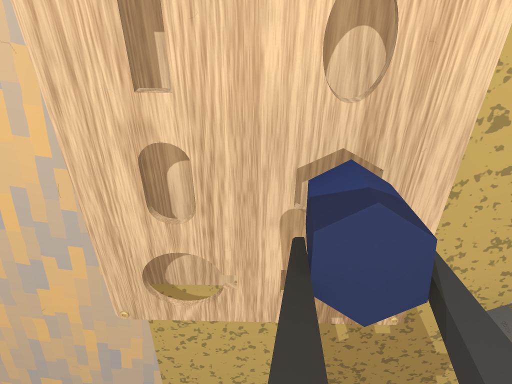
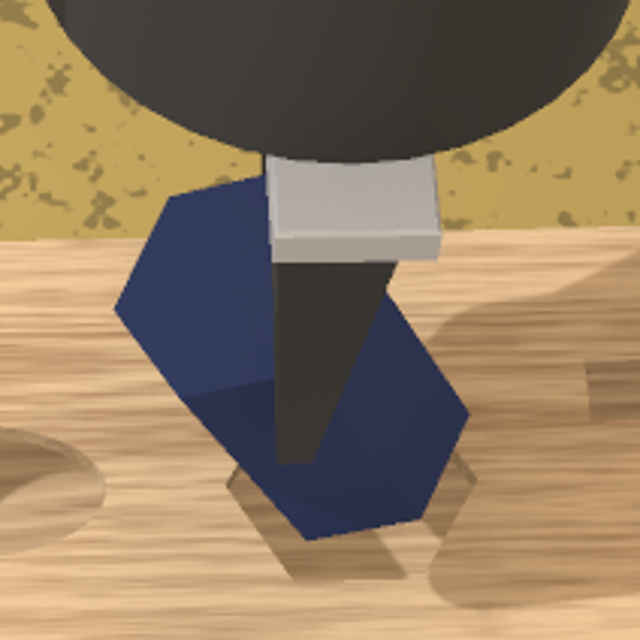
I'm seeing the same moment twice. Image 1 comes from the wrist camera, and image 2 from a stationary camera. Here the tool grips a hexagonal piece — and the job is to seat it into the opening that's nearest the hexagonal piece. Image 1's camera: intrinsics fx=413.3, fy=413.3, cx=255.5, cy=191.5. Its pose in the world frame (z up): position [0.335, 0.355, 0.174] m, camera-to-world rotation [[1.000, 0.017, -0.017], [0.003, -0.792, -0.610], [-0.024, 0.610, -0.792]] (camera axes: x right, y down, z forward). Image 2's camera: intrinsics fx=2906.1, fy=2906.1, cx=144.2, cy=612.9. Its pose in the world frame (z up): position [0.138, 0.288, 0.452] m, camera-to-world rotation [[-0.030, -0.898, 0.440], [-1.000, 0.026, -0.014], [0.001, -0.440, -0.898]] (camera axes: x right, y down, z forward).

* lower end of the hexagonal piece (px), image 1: (347, 204)
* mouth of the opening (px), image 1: (337, 189)
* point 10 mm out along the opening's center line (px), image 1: (340, 203)
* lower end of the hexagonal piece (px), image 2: (356, 436)
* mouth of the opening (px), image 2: (351, 482)
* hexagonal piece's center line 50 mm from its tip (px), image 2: (254, 306)
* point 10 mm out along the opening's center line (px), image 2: (355, 452)
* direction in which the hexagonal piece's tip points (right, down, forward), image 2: [0.36, 0.33, 0.87]
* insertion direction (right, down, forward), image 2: [0.00, 0.44, 0.90]
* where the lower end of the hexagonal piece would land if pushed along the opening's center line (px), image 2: (352, 466)
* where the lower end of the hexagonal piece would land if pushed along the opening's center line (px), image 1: (343, 190)
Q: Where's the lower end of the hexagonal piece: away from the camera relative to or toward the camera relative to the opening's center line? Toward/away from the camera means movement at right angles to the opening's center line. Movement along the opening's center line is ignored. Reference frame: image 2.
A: away
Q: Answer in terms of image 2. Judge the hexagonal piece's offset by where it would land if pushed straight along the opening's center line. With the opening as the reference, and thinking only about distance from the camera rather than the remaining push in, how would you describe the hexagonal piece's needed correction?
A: Closer to the camera
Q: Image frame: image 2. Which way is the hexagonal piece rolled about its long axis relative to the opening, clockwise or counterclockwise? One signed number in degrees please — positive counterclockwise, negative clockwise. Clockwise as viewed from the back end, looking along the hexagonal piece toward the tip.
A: 0
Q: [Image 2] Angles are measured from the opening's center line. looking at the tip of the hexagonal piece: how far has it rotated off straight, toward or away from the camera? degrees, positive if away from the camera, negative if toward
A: +9°
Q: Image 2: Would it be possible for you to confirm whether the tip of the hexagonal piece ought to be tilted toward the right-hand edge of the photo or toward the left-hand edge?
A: It ought to be tilted toward the left-hand edge.
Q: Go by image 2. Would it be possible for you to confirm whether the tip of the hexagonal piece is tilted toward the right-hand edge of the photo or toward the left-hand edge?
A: It is tilted toward the right-hand edge.
